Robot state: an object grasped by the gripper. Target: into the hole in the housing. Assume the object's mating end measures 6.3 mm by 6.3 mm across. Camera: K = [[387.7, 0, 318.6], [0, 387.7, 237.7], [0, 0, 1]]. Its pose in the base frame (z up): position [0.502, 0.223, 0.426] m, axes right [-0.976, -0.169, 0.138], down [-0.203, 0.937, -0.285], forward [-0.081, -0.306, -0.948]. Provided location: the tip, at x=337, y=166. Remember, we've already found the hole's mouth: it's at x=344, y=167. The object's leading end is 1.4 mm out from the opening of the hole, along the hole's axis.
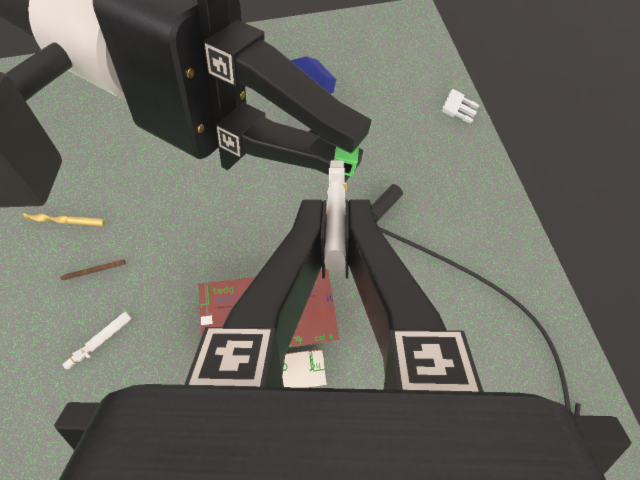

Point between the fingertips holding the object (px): x=335, y=219
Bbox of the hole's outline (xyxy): [336, 161, 352, 173]
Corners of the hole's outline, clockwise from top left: x=339, y=161, x=352, y=164, x=349, y=173, x=336, y=171
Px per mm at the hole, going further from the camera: 1.5
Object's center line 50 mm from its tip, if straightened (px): x=324, y=254
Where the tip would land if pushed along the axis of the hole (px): x=337, y=164

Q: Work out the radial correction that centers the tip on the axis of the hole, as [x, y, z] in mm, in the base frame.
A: [-4.0, 0.4, -1.3]

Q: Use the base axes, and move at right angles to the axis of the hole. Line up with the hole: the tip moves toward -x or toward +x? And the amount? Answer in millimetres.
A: -x, 4.0 mm

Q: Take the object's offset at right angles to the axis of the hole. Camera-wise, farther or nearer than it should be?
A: Nearer

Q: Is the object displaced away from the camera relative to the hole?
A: No

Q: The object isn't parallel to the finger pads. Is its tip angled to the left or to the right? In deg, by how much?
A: 0 degrees

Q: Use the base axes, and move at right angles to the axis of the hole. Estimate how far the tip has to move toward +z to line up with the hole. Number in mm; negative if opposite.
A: -1.3

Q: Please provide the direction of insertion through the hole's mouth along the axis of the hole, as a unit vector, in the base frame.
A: [0.00, -0.96, -0.27]

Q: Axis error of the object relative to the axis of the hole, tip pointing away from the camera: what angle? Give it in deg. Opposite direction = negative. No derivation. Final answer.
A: 20

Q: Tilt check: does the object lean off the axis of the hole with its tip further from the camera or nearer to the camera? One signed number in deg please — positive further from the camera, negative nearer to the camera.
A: 20

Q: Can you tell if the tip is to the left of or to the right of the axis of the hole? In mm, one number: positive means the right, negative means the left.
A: -3.8

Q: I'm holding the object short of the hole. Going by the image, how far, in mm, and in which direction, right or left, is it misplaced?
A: 3.8 mm, left

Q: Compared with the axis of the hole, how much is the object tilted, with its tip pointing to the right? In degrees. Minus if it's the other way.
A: -3

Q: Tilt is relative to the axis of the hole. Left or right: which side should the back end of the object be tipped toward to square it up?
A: Left

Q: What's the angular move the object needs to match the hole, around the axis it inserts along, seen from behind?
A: 13 degrees clockwise

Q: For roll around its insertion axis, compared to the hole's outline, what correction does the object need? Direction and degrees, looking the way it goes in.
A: Clockwise 13°
